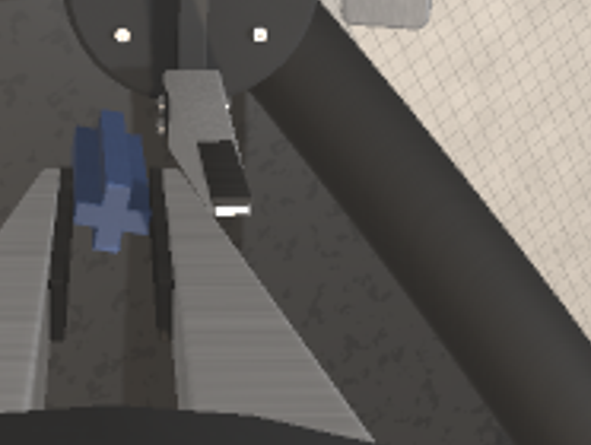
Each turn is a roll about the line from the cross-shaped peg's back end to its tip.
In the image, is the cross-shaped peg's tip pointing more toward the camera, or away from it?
away

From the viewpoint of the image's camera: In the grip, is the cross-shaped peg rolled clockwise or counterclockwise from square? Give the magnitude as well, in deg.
clockwise, 10.7 degrees
